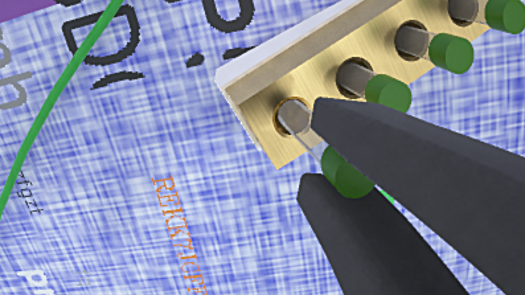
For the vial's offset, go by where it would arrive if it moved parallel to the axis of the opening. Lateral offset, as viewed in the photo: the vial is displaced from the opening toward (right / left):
Left
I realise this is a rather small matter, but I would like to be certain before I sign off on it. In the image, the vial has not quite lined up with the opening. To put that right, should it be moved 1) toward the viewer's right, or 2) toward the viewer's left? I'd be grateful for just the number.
1
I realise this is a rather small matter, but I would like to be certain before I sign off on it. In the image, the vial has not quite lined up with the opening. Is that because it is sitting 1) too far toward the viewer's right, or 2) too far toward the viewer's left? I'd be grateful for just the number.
2
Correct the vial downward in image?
Yes
